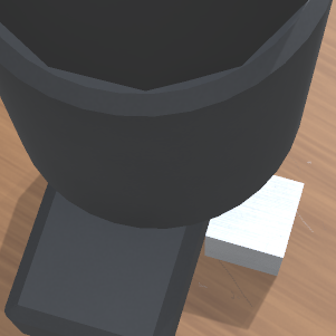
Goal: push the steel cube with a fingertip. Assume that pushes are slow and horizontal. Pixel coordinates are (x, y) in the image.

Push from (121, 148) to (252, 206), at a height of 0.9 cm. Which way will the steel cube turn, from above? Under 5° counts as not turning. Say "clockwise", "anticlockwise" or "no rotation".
clockwise
